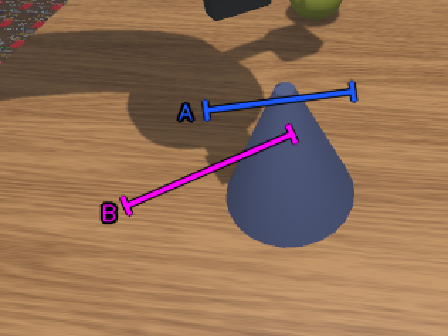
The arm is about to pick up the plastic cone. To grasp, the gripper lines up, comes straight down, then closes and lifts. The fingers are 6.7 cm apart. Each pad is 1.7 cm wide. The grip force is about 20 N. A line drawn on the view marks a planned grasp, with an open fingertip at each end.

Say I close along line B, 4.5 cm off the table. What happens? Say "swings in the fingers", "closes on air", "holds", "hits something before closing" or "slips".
hits something before closing
